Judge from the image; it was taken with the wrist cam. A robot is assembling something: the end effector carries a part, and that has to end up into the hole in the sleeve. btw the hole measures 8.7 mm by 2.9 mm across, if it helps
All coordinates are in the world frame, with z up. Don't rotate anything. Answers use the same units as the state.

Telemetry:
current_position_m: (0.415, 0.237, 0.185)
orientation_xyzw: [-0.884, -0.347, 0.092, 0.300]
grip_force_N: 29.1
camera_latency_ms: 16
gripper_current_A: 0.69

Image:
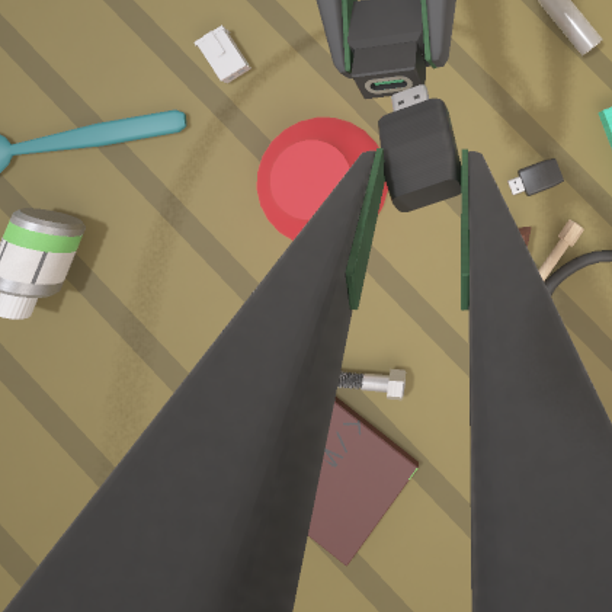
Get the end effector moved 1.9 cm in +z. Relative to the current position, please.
(0.000, 0.000, 0.019)
